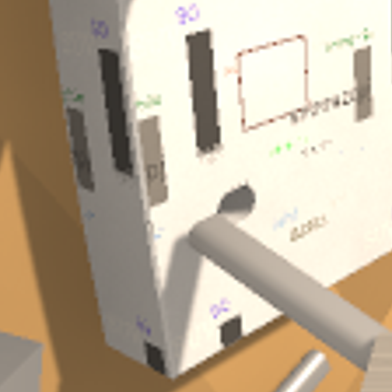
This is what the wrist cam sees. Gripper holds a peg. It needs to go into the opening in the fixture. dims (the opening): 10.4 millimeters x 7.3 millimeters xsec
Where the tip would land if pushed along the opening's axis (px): [195, 226]
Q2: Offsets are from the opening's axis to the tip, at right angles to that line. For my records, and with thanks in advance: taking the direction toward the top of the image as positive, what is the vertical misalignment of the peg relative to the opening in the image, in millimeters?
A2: -6.3 mm
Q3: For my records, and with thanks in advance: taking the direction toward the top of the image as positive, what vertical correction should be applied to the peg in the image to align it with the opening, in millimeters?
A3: +6.3 mm
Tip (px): [203, 229]
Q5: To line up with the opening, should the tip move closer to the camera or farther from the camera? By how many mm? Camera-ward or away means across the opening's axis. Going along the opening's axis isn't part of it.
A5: 9.4 mm farther
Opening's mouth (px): [236, 206]
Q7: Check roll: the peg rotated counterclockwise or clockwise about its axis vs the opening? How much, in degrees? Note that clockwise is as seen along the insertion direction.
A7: 2.5° counterclockwise
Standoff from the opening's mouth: 2.6 mm
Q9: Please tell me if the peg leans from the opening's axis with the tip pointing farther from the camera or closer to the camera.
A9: Closer
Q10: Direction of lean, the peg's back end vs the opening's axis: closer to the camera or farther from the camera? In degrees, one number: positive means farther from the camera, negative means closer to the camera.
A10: 9.5
